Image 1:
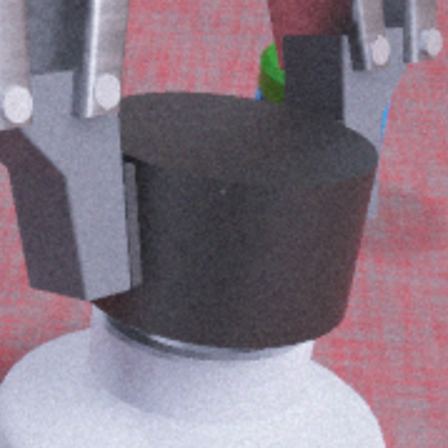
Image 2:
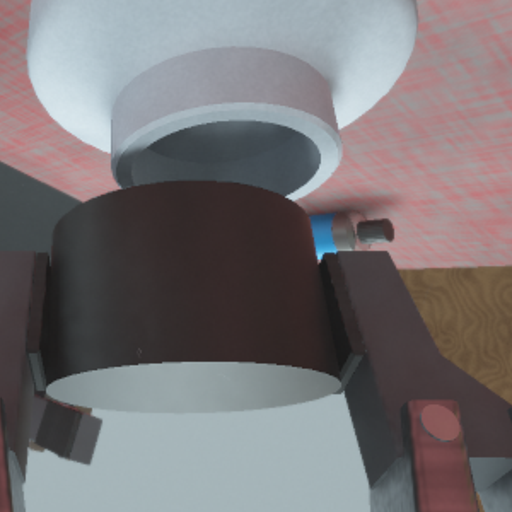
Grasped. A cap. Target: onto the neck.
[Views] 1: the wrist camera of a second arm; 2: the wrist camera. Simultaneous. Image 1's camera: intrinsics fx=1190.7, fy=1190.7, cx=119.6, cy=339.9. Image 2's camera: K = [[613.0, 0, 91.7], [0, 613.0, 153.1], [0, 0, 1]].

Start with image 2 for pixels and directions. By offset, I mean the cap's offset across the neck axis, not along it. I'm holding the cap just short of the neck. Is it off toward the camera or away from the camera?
It's off away from the camera.

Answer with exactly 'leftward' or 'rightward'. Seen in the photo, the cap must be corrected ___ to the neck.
rightward

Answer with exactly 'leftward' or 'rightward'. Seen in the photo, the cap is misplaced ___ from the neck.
leftward

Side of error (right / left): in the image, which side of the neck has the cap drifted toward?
Left
